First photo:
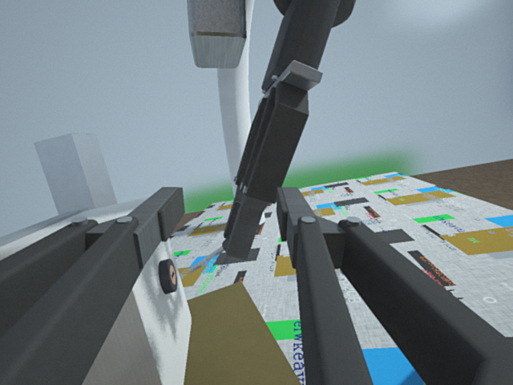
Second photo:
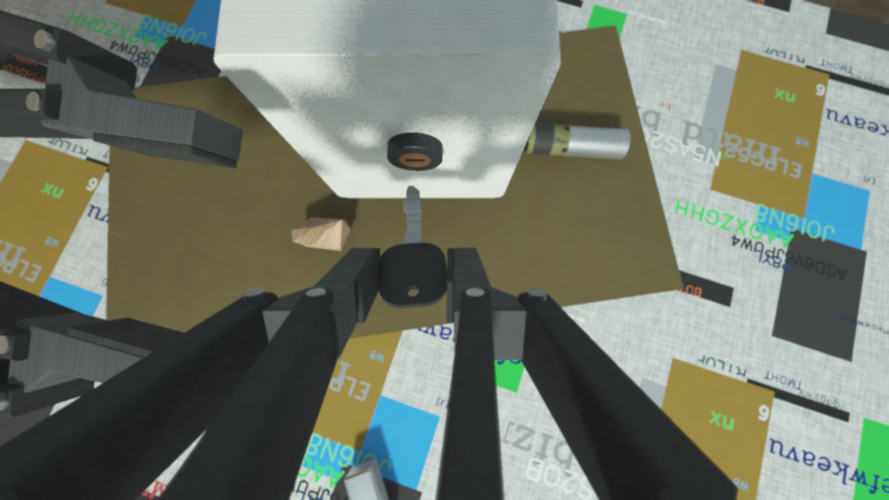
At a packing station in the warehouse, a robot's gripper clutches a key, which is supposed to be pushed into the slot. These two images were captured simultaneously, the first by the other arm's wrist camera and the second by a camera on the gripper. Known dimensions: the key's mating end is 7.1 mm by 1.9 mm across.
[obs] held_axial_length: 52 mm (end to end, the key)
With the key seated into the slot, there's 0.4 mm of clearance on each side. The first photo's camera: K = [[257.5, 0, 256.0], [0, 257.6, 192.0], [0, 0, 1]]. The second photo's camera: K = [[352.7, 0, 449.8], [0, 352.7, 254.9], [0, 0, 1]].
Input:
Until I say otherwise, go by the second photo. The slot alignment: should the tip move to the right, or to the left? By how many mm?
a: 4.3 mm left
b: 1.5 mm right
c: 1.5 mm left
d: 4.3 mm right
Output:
b

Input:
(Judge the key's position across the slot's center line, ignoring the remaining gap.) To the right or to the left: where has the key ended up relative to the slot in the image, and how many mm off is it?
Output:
To the left, 1.5 mm

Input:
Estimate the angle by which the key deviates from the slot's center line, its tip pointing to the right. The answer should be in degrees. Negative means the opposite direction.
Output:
-2

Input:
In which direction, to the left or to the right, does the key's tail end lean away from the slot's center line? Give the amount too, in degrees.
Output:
2° right

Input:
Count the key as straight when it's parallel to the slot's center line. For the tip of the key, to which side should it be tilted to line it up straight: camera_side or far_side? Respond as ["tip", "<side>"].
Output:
["tip", "camera_side"]
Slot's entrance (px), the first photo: [172, 274]
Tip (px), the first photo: [189, 272]
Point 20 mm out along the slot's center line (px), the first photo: [201, 267]
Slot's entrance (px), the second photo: [415, 160]
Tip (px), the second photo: [410, 187]
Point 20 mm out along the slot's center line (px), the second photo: [414, 206]
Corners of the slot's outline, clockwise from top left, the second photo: [405, 158], [424, 158], [424, 161], [405, 161]
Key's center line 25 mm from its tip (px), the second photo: [412, 237]
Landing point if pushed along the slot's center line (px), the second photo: [411, 161]
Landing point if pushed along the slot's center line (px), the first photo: [172, 276]
